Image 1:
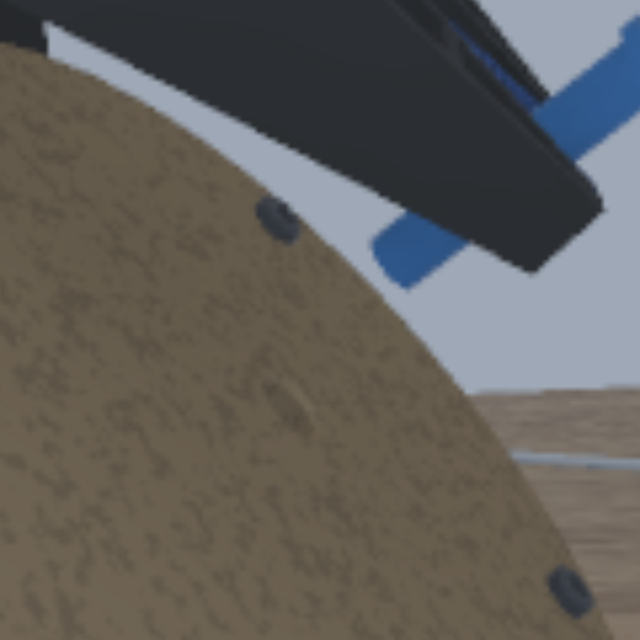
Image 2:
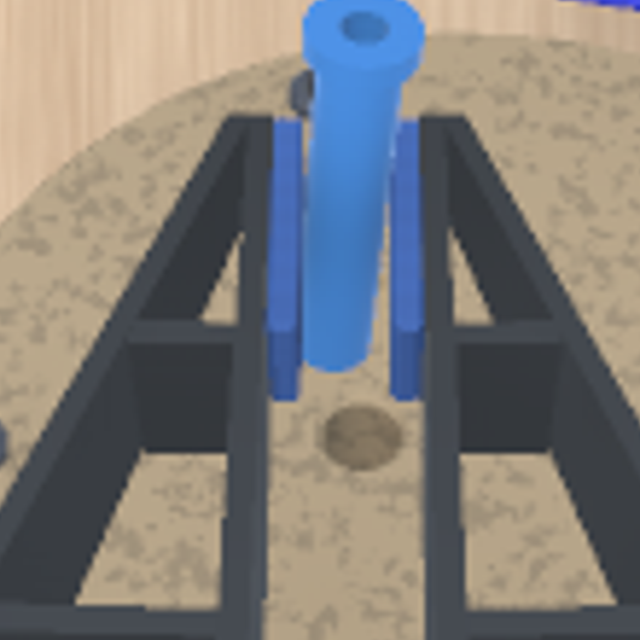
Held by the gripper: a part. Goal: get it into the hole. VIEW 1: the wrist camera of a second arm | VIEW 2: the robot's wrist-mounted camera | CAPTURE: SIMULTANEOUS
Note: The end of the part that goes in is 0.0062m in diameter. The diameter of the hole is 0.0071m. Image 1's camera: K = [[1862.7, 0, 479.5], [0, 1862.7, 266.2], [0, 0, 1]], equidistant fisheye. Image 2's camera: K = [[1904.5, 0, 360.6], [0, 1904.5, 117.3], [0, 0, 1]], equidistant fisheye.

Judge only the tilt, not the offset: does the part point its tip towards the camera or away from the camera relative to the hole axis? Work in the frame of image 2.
Towards

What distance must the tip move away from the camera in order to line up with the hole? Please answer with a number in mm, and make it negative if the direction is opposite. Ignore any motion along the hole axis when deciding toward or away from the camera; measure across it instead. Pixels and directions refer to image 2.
3.2

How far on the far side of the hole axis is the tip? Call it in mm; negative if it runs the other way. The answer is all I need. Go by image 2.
-3.2
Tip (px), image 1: (391, 263)
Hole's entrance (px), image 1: (292, 405)
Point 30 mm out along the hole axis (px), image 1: (514, 212)
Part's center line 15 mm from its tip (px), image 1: (510, 171)
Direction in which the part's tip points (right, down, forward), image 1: [-0.75, 0.58, 0.32]
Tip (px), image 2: (332, 342)
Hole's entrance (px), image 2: (361, 432)
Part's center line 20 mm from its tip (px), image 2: (349, 168)
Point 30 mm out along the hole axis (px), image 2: (368, 208)
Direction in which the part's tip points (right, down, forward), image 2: [-0.08, 0.72, 0.69]
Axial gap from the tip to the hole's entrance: 17.2 mm
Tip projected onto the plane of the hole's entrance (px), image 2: (331, 461)
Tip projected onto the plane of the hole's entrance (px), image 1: (268, 372)

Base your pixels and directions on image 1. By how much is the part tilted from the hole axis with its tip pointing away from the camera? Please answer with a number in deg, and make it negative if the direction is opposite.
2.3
